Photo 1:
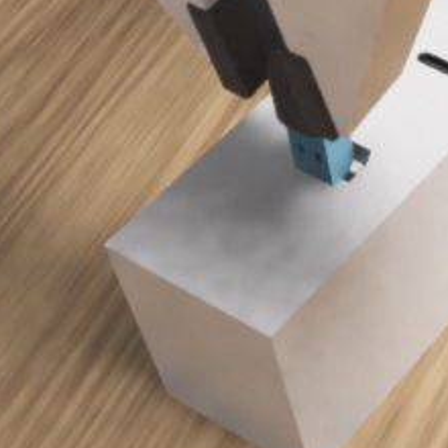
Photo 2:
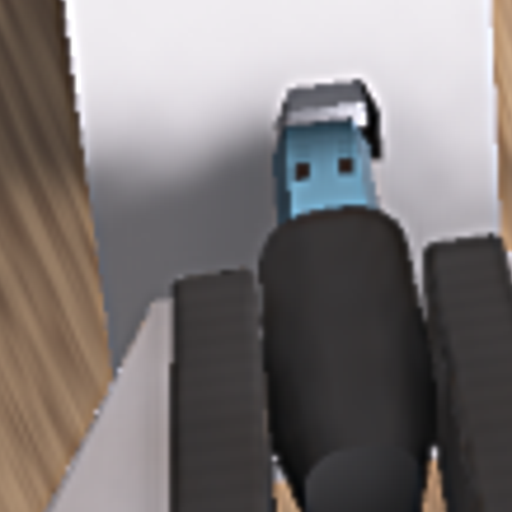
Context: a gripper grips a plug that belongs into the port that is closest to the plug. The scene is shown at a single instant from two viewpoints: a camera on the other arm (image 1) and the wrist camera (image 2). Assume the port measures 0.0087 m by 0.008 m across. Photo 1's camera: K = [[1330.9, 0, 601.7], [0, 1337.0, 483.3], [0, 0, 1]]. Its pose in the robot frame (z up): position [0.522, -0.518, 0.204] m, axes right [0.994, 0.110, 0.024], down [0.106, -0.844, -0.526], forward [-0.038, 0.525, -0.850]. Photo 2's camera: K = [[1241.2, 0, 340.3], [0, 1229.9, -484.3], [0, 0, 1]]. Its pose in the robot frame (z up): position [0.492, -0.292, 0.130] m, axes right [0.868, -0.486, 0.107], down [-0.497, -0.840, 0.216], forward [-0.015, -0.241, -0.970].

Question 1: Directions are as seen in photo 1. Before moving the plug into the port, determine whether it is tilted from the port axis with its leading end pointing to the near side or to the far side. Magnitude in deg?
0°
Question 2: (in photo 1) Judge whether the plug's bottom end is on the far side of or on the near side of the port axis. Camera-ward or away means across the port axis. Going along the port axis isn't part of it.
near side
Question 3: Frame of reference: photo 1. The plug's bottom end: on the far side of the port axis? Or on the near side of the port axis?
near side
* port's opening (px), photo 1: x=342, y=157
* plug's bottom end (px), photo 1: x=328, y=165
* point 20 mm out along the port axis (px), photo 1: x=324, y=63
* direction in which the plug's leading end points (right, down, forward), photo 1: [-0.03, 0.53, 0.85]
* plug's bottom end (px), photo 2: x=320, y=156
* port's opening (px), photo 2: x=328, y=125
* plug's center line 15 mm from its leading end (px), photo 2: x=339, y=305
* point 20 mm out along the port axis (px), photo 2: x=357, y=329
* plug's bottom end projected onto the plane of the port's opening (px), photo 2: x=320, y=155
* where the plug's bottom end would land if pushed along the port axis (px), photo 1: x=328, y=165
